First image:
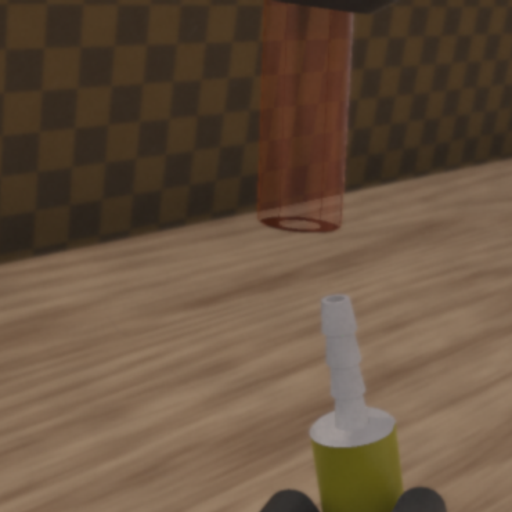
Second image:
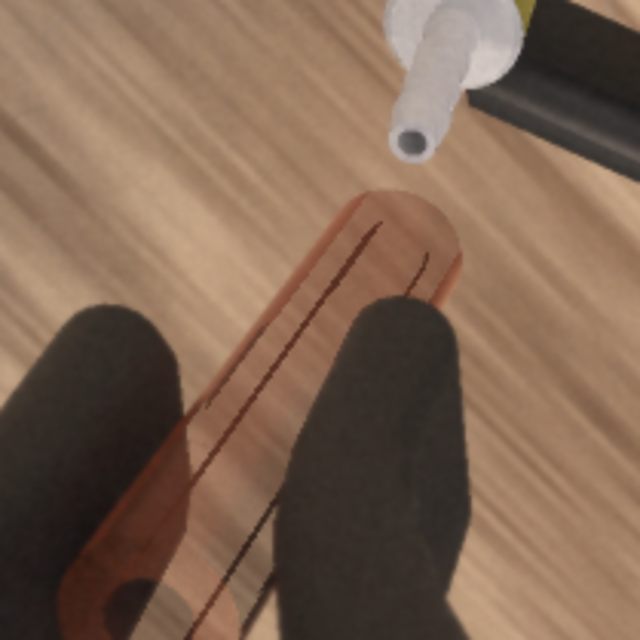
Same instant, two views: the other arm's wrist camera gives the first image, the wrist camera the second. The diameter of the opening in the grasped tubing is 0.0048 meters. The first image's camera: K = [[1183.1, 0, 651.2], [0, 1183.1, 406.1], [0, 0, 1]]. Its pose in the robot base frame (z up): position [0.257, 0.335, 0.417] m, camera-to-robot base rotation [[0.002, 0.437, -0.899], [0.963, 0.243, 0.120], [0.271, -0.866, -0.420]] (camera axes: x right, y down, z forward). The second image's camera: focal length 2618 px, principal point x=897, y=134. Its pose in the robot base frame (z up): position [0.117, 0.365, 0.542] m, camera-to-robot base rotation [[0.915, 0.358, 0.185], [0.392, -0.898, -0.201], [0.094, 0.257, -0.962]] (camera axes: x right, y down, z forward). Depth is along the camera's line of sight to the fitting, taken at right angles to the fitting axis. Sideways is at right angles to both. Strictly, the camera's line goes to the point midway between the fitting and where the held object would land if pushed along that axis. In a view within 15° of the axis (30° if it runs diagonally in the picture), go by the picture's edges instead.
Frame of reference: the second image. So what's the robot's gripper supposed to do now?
Swing the grasped tubing's tail end 7 deg right and 9 deg away from the camera, pivoting on its leading end. Move the grasped tubing 1 mm left and 3 mm towards the camera. Then slide it straight on.
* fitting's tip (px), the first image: x=335, y=299
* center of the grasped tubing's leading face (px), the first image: x=299, y=224
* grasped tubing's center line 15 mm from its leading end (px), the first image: x=305, y=95
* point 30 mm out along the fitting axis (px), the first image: x=300, y=48
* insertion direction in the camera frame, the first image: [0.01, 0.90, 0.44]
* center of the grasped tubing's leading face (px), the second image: x=395, y=252
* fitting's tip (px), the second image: x=412, y=143
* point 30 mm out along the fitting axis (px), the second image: x=325, y=384
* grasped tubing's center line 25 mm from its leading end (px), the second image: x=292, y=405
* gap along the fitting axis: 10 mm
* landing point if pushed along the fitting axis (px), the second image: x=420, y=178
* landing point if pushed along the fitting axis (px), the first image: x=311, y=303
